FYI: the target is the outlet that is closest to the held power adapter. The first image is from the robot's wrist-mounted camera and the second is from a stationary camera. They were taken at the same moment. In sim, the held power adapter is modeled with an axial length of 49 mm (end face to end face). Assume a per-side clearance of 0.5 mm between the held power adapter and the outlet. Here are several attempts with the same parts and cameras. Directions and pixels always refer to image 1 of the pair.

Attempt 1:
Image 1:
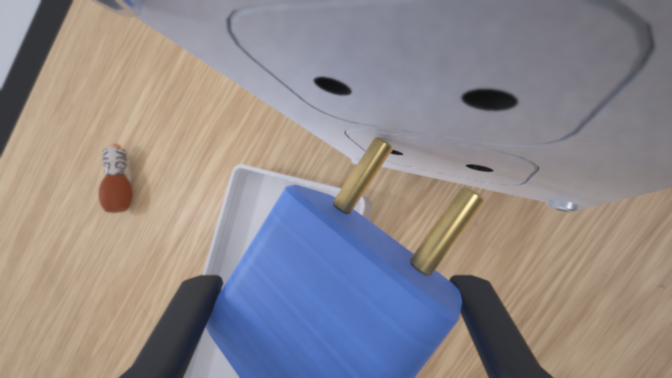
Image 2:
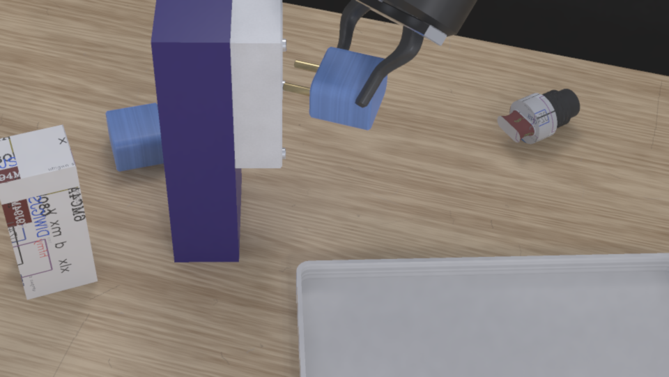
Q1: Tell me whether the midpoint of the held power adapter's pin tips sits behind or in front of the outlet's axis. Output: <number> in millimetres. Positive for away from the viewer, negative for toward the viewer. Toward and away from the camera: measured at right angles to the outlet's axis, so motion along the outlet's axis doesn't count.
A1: -11

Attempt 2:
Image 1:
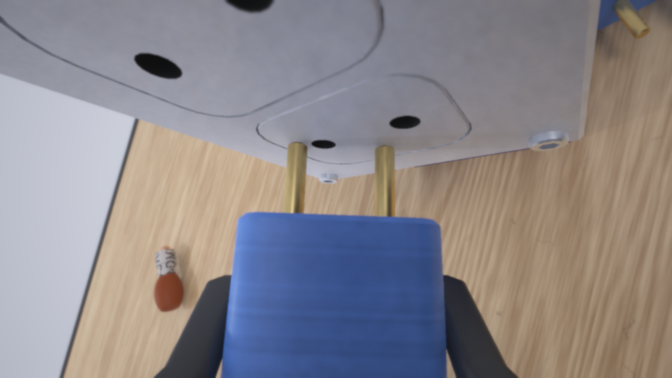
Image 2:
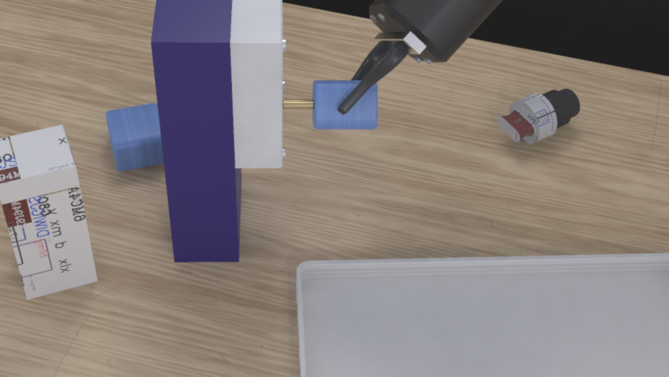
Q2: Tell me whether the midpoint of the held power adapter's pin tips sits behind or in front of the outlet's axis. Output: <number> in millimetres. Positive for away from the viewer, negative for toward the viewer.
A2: 6

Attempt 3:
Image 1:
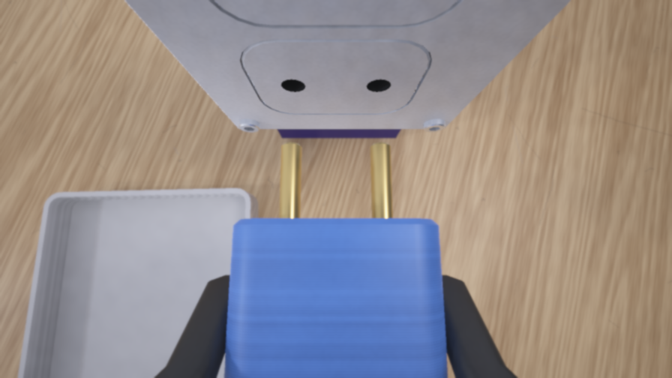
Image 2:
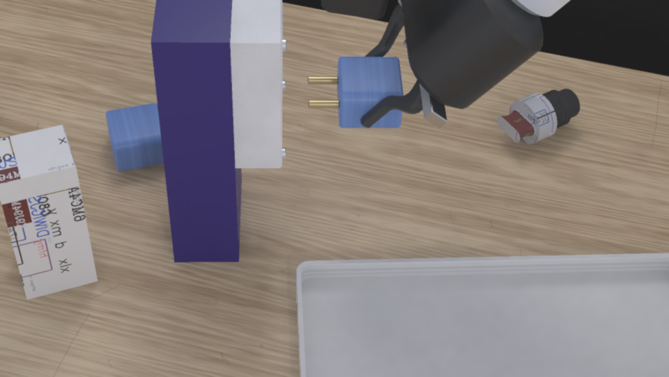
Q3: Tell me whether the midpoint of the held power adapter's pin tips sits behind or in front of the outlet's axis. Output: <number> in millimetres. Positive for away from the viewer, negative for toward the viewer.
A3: 0
